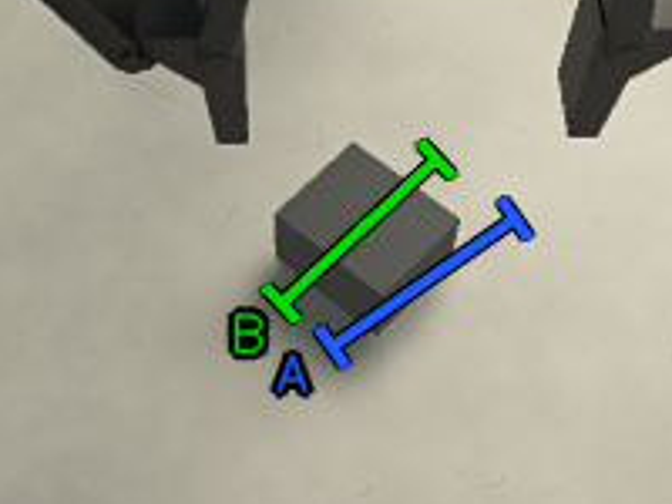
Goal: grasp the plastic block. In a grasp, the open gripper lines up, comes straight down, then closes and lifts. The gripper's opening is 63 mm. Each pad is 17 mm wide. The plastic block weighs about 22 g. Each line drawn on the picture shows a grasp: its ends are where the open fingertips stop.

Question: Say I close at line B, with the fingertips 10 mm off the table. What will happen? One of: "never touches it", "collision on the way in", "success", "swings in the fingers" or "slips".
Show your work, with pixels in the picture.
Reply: Open fingertips: [281, 303] and [436, 159]
Way in: clear.
The fingers overlap it by 11 mm from their tips.
Width at the pads: 31 mm
Once gripped, the pads press on it head-on.
Weight: about 22 g
Center of mass: [364, 238], 3 mm horizontally from the middle of where it's gripped
The pads can hold that.
Answer: success
